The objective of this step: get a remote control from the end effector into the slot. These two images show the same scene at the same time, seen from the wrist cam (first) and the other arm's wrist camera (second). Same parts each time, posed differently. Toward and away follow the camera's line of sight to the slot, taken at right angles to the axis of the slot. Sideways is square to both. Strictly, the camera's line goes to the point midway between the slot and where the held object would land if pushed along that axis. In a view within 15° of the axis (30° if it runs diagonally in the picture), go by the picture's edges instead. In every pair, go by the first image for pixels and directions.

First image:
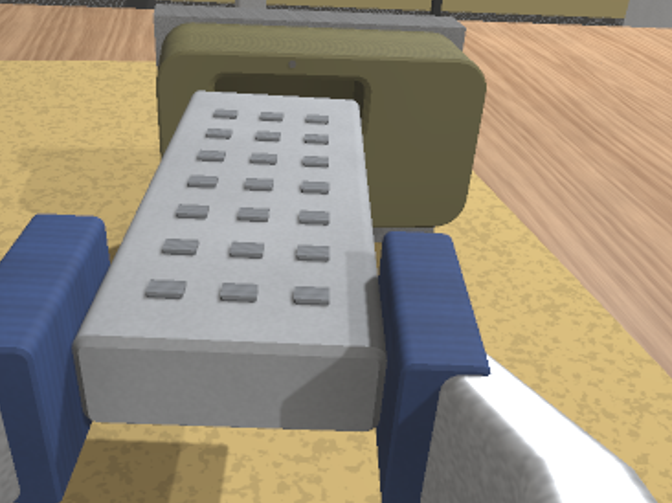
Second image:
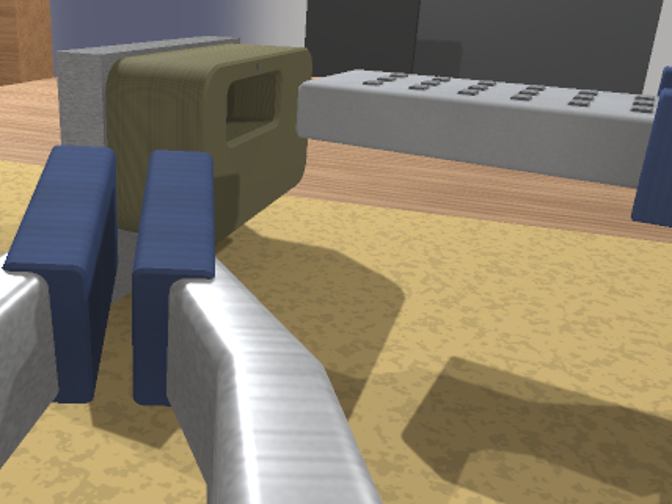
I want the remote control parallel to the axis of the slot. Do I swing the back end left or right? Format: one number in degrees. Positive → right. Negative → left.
8

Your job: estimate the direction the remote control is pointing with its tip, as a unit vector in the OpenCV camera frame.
[-0.02, -0.55, 0.84]

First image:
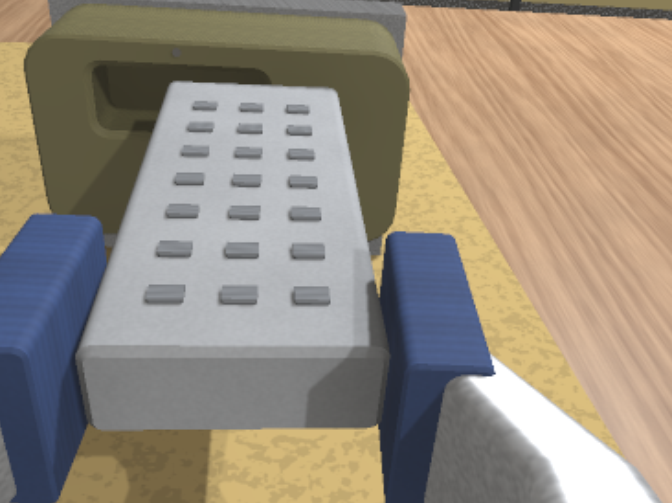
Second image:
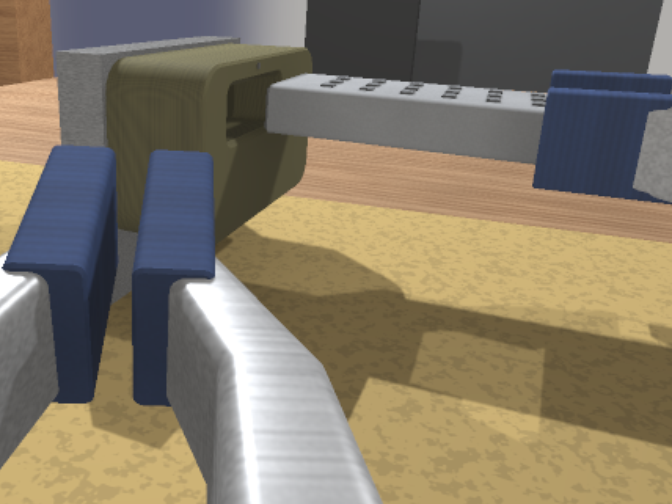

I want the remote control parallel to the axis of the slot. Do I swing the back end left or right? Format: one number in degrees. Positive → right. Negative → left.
-2

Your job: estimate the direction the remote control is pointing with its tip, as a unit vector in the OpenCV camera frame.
[-0.08, -0.58, 0.81]

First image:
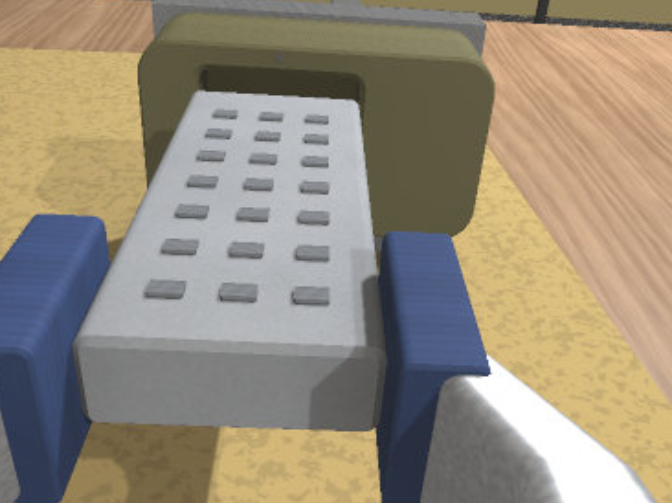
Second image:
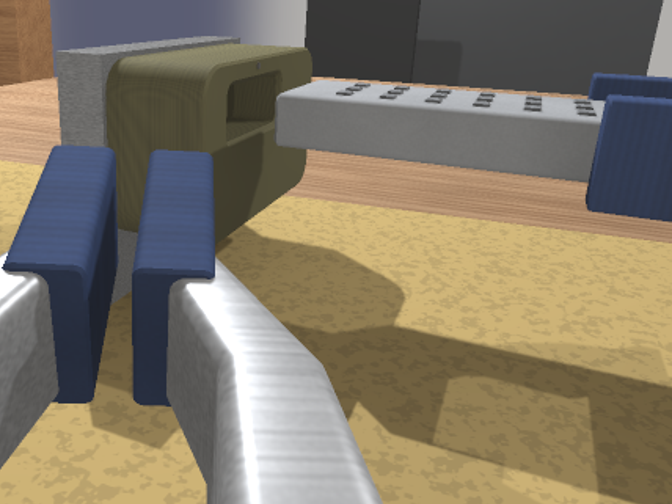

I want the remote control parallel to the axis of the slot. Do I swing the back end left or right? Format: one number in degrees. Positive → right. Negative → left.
0

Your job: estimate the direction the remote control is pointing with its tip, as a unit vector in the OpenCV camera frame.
[-0.02, -0.55, 0.84]

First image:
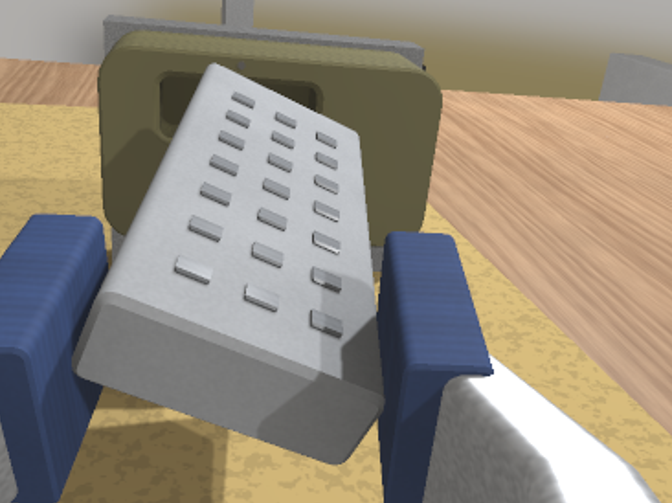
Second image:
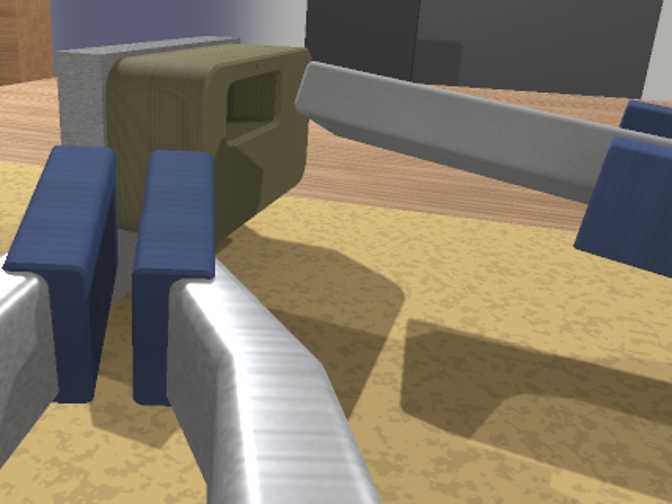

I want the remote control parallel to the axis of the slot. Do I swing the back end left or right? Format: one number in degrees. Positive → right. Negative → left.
9

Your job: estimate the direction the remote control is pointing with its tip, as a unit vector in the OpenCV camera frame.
[-0.02, -0.55, 0.84]

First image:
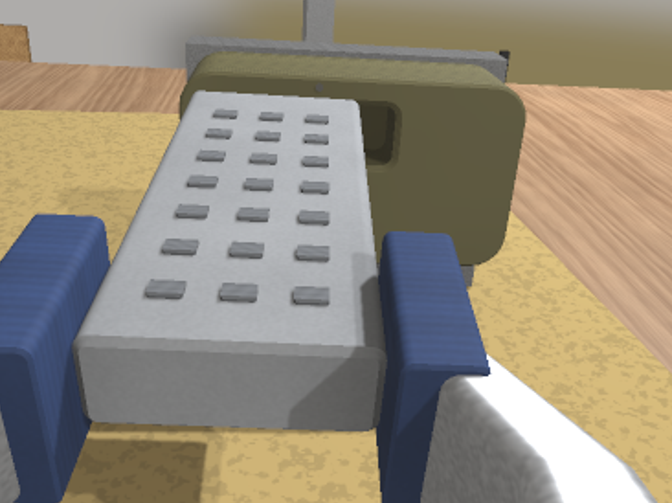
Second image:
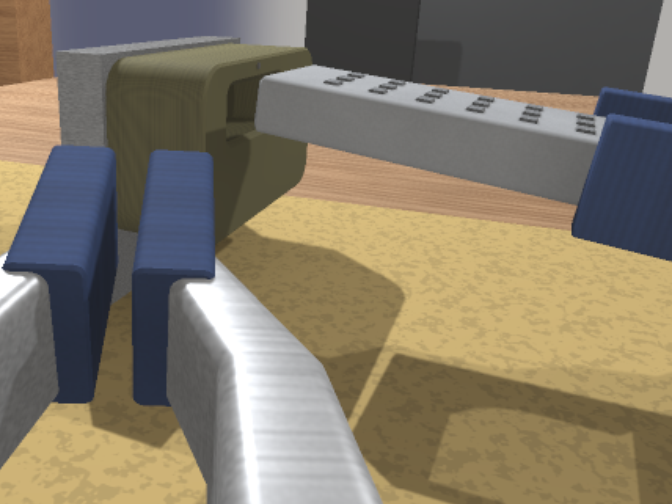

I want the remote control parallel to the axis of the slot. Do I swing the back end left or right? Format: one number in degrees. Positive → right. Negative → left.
3

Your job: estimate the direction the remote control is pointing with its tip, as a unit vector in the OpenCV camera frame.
[-0.02, -0.55, 0.84]

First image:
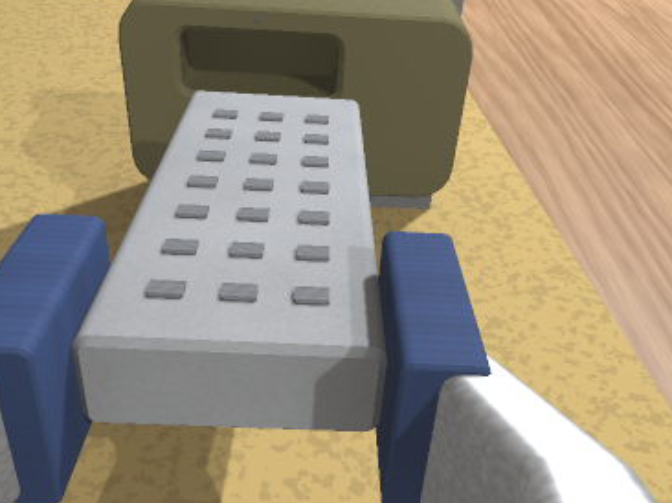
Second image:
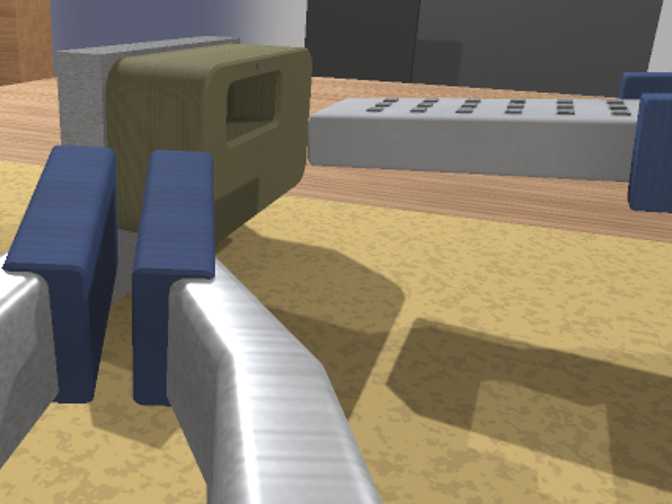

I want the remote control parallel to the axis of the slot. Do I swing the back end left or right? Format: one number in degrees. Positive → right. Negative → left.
2

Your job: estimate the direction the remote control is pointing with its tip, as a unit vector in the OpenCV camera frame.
[-0.02, -0.55, 0.84]
